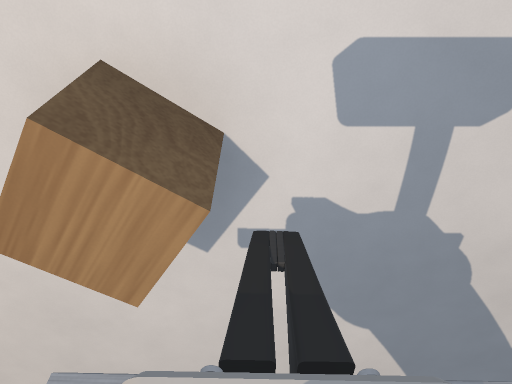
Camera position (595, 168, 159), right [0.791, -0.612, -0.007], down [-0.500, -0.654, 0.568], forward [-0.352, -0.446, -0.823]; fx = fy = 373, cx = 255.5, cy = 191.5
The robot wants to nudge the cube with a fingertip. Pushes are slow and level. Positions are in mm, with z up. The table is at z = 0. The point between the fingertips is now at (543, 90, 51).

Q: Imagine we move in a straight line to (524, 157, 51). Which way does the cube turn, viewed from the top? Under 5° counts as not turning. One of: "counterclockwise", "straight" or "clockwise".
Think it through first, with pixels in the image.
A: The push goes from (275, 234) to (103, 136).
In the image, it goes mostly left.
The center of mass is at (118, 182). Projected to the push's height, it's at (100, 214).
The push's line passes above the center of mass.
Pushing left, above the center of mass, turns it counterclockwise.
Answer: counterclockwise
